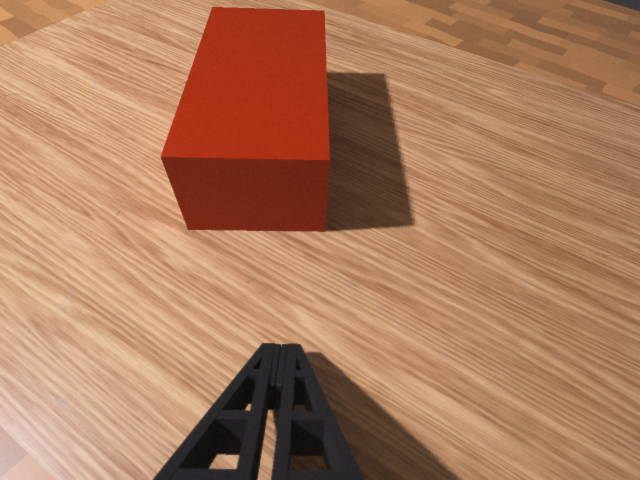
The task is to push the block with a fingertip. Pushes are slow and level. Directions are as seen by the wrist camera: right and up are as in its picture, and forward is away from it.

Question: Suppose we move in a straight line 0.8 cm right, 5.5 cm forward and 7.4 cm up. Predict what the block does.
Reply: It slides, and turns counterclockwise by about 10° (seen from above).

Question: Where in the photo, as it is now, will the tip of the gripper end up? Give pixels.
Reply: [306, 180]

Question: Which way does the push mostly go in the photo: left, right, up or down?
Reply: up
